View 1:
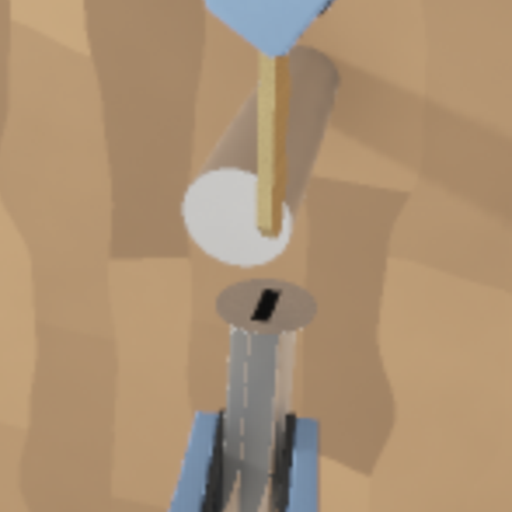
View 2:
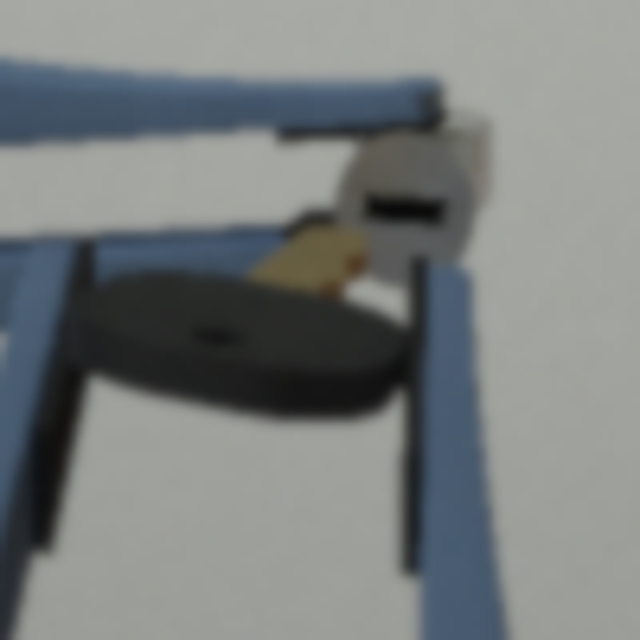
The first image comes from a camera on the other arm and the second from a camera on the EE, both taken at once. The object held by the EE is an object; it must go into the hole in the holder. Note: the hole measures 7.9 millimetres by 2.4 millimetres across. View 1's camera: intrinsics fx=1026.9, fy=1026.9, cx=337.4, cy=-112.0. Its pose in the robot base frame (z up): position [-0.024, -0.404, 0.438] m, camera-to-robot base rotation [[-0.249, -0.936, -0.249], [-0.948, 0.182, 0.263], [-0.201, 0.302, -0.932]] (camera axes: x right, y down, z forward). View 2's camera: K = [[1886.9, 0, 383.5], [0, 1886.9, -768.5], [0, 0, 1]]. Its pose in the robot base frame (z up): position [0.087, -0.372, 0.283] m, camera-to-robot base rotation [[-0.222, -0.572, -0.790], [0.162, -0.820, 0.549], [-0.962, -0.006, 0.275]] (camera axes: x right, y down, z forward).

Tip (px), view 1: [272, 233]
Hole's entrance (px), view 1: [266, 305]
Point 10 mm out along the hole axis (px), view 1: [271, 234]
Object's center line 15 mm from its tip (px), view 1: [274, 124]
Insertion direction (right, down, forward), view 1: [-0.07, 0.99, 0.14]
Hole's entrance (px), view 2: [404, 209]
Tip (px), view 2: [353, 243]
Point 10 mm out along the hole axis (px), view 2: [397, 230]
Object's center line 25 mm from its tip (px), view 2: [288, 299]
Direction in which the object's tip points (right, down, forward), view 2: [0.18, 0.32, 0.93]
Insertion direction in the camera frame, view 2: [0.08, 0.30, 0.95]
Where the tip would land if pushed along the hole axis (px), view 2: [365, 216]
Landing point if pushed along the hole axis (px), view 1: [266, 321]
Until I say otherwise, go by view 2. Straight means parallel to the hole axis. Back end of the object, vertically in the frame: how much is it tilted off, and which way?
2°, up
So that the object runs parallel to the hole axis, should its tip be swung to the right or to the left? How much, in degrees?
6 deg left
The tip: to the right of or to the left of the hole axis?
Left
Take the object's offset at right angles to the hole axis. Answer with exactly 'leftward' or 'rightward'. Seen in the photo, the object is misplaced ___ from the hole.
leftward
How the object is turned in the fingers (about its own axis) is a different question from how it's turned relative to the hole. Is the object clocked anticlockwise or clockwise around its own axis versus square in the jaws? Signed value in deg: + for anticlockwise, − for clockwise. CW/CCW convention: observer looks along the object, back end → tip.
-5
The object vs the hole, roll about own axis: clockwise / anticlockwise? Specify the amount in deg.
5 deg clockwise
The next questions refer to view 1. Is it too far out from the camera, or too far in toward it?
Too far in toward the camera, 3.8 mm.
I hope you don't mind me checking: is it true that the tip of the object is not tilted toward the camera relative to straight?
Yes
